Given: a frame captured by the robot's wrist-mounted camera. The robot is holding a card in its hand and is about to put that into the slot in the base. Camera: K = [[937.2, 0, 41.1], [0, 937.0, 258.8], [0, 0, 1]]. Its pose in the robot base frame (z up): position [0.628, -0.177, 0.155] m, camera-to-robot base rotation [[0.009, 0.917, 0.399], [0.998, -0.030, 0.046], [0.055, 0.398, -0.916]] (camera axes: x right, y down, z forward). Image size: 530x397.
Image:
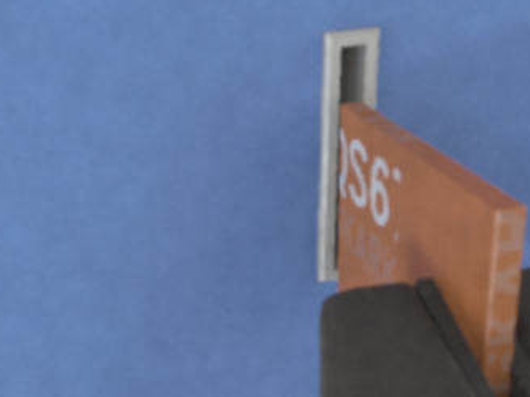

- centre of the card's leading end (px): (348, 215)
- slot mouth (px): (349, 162)
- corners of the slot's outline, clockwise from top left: (340, 46), (366, 43), (356, 267), (333, 270)
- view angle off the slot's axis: 27°
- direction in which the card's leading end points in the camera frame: [-0.04, -0.38, 0.92]
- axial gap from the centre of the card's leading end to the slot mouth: 2.3 mm
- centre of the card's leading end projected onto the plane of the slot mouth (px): (340, 207)
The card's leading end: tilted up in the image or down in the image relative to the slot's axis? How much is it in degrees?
down, 1°
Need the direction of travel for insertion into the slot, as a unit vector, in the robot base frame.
[0.00, 0.00, -1.00]
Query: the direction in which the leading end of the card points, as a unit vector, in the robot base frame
[0.02, 0.01, -1.00]
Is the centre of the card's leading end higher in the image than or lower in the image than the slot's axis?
lower
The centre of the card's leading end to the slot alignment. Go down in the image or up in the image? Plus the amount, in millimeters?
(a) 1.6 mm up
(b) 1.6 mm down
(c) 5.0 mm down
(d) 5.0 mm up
d
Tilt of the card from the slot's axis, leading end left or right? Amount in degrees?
right, 1°
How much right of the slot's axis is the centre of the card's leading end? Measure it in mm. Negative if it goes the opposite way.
-0.3
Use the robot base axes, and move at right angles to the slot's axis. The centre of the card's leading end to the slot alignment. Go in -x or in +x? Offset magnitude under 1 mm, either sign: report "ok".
-x
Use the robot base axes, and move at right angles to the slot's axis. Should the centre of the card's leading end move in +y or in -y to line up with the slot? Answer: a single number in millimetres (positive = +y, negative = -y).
0.3
